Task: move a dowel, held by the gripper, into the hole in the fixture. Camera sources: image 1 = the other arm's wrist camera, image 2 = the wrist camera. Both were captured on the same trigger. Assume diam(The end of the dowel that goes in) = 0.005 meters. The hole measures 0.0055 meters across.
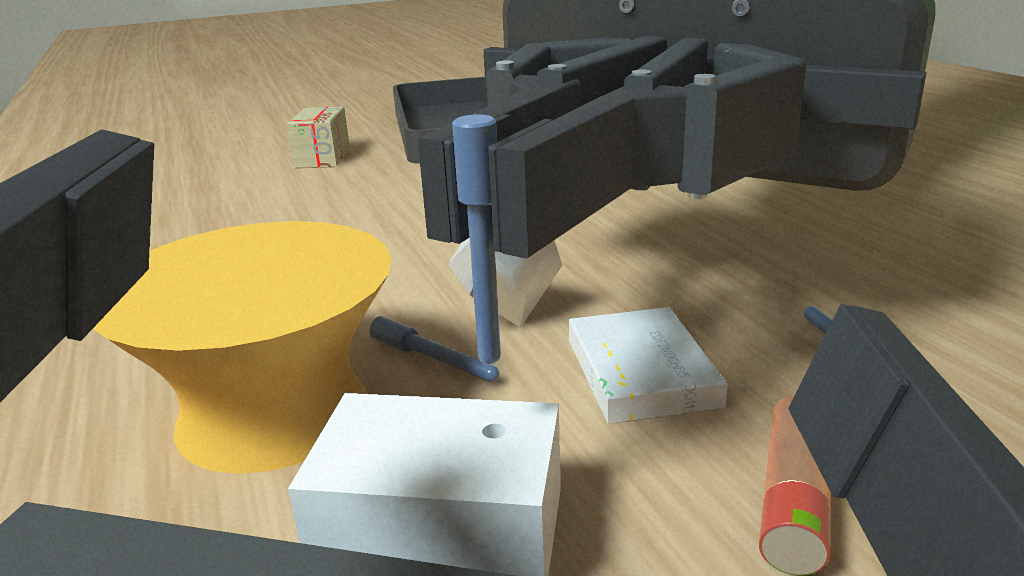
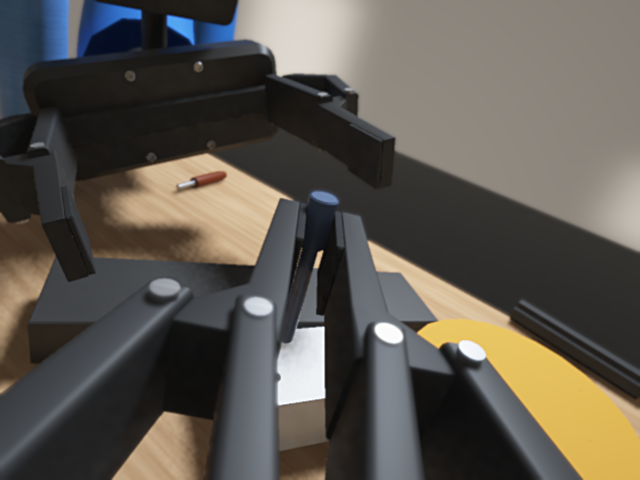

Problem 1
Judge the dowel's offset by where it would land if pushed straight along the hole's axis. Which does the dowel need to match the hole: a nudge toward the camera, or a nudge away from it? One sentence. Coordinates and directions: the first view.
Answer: It needs a nudge toward the camera.
